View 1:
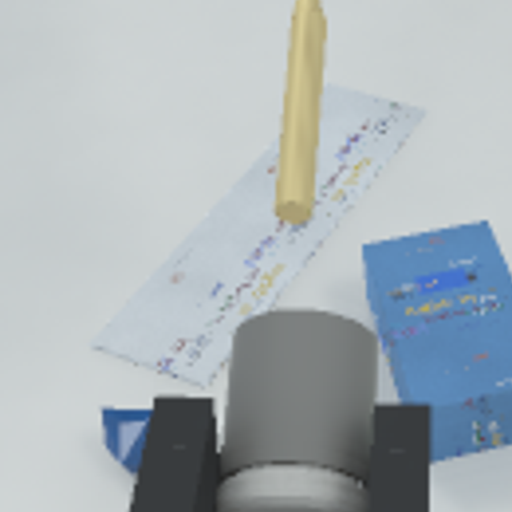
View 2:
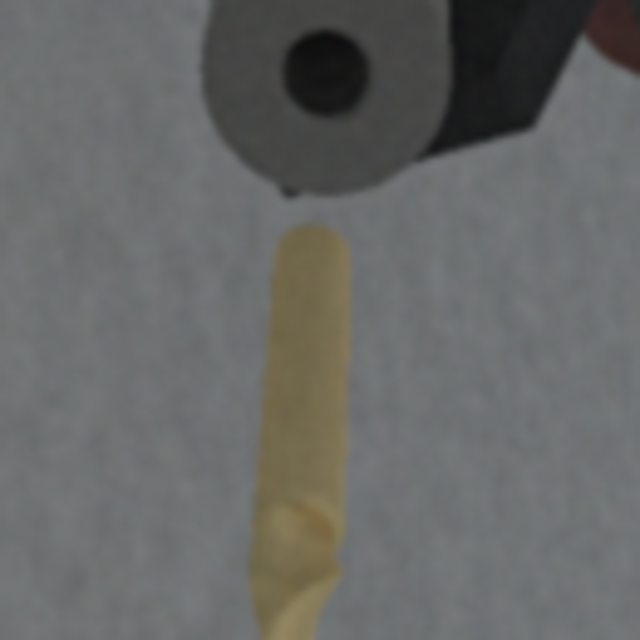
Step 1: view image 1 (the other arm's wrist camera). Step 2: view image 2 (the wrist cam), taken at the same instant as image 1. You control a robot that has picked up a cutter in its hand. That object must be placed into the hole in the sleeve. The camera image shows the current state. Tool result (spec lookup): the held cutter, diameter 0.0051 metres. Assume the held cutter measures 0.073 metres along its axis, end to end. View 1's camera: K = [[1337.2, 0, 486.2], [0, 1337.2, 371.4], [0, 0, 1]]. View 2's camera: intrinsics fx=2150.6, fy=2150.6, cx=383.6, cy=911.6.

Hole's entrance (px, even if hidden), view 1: (306, 344)
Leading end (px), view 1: (293, 215)
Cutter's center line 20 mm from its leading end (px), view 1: (303, 92)
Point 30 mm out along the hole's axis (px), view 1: (320, 143)
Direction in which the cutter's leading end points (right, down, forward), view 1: [-0.01, 0.89, -0.45]
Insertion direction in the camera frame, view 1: [0.00, 0.89, -0.45]
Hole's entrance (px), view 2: (325, 77)
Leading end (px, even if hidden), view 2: (312, 255)
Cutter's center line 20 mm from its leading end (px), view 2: (303, 414)
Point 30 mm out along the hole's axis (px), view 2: (315, 277)
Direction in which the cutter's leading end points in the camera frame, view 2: [0.00, -0.69, 0.73]
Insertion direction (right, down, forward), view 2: [0.00, -0.69, 0.72]
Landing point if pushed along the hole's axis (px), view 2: (318, 127)
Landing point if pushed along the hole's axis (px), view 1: (282, 351)

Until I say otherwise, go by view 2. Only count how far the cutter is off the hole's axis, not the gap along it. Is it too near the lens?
No
